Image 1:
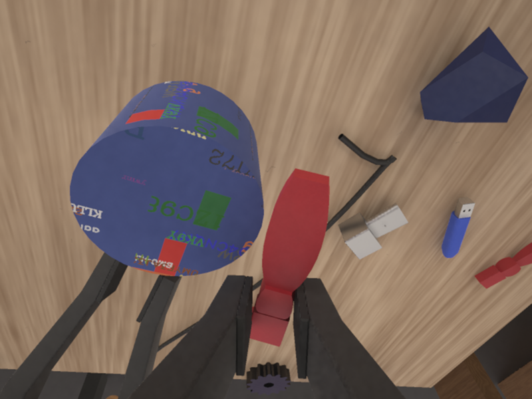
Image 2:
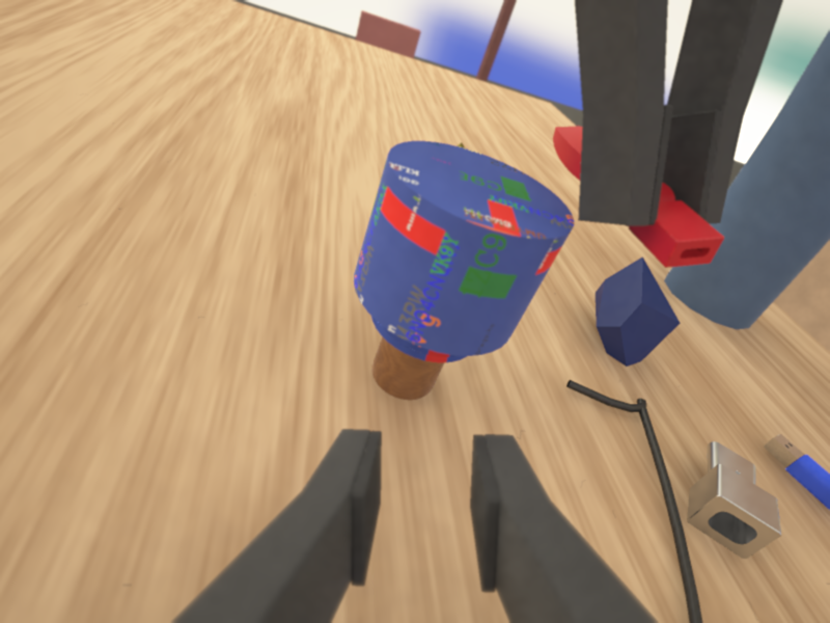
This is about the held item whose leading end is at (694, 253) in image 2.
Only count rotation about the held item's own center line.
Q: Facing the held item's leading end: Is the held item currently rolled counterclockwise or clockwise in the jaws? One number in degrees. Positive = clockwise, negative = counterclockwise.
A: -9

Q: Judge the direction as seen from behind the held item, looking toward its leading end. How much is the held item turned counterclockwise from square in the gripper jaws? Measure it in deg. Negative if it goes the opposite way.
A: -9

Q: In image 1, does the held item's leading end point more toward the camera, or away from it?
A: away

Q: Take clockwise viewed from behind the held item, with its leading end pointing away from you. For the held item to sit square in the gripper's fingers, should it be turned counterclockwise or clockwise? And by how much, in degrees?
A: counterclockwise, 9 deg
